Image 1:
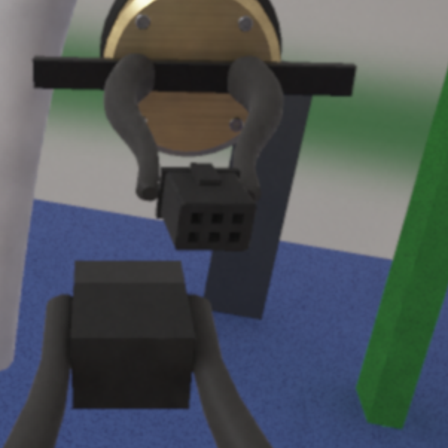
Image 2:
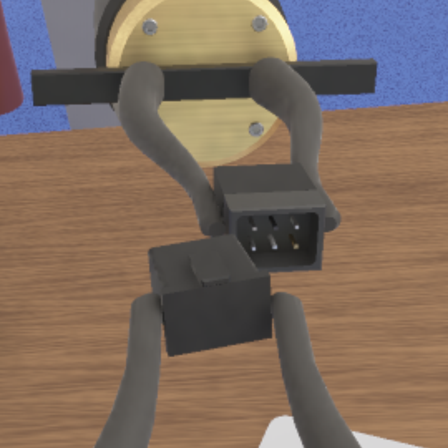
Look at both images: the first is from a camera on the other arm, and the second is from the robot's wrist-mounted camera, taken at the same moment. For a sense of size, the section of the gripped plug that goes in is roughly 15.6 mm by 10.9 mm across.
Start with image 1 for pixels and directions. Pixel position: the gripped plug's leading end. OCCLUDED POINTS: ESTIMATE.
(215,228)
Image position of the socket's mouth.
(127,293)
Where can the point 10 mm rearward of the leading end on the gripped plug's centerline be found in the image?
(204,206)
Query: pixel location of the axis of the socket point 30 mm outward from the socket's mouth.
(122,218)
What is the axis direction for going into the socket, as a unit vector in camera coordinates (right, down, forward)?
[0.00, 0.54, -0.84]
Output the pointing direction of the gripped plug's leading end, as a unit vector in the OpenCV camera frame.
[0.12, 0.54, -0.83]
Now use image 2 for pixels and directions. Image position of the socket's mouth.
(276,241)
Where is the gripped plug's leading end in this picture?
(194,268)
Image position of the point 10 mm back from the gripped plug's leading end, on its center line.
(207,295)
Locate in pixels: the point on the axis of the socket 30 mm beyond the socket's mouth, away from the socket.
(312,318)
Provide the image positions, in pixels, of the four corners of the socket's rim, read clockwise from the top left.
(236,216), (319,212), (315,265), (235,269)
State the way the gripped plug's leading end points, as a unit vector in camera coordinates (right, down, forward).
[-0.21, -0.46, 0.86]
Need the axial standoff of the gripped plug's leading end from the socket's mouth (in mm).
17.8
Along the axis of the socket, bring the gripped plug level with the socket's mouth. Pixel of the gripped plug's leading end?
(184,226)
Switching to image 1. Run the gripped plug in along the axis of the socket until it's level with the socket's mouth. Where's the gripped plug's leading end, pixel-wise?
(228,273)
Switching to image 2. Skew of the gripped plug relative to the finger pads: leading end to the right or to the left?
left
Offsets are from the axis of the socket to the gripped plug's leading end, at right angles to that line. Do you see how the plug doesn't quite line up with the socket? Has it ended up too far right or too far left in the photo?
It's ended up too far left.
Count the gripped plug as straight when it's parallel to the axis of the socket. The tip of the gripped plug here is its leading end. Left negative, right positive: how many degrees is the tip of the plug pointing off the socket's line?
-7°
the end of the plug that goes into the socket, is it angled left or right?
left
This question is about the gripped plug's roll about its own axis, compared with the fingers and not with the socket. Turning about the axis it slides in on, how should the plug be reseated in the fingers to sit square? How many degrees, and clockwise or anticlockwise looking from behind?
4 degrees clockwise
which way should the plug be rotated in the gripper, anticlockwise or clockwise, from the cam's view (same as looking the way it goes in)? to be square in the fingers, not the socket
clockwise
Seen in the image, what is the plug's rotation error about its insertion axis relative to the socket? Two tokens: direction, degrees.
anticlockwise 4
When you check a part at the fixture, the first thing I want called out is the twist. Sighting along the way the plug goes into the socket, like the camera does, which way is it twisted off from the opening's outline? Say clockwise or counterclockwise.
counterclockwise
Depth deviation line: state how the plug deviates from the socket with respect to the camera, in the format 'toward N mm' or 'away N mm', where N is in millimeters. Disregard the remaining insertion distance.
toward 9.7 mm
